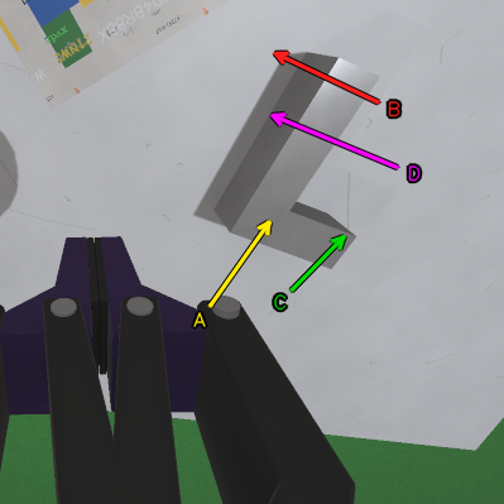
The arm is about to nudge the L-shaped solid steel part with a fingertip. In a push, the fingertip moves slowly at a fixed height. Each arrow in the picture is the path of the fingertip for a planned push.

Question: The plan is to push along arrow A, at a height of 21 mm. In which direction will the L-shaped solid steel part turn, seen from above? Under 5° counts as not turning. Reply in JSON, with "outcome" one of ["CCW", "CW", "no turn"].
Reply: {"outcome": "no turn"}
